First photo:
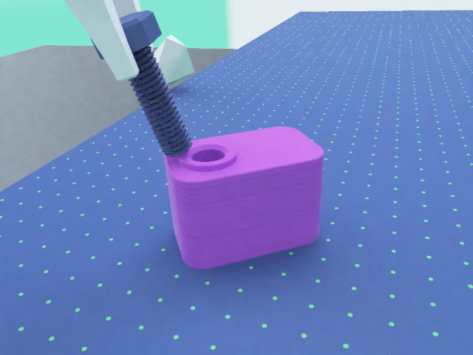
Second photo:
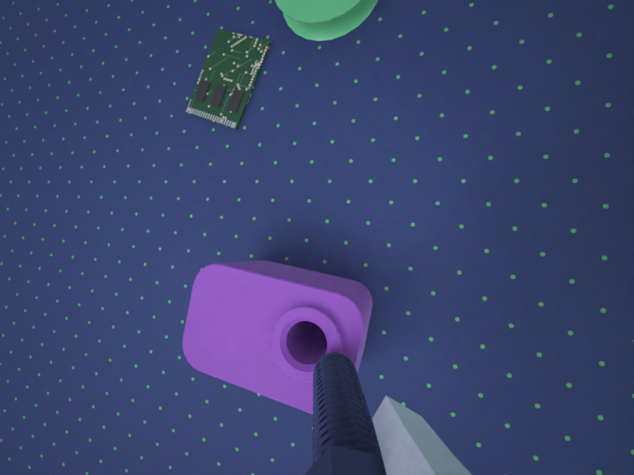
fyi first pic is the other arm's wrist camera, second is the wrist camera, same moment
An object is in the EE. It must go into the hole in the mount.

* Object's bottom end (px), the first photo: (178, 148)
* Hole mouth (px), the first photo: (207, 152)
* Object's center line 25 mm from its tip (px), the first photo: (158, 104)
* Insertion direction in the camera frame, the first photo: [0.05, 0.88, 0.47]
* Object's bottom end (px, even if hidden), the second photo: (334, 372)
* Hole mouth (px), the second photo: (304, 344)
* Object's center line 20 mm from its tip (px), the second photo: (339, 406)
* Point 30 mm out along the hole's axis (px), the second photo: (272, 377)
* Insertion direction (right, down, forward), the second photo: [0.27, 0.06, 0.96]
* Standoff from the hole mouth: 2.2 mm
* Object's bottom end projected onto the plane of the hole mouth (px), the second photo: (335, 370)
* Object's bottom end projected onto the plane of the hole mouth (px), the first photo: (179, 152)
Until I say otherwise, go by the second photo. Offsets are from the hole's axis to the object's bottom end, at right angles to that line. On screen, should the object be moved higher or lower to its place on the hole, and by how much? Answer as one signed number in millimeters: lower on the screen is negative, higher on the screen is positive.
+8.5 mm
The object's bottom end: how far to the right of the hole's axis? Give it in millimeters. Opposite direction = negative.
12.1
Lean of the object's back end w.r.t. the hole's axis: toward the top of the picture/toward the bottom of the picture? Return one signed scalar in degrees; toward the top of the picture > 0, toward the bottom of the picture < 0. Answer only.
-3
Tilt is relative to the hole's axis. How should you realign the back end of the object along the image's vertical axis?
Tilt it up
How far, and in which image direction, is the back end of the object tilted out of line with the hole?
16° to the right
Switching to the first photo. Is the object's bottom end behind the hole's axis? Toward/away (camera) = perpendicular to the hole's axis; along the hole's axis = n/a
Yes
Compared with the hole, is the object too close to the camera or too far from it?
Too far
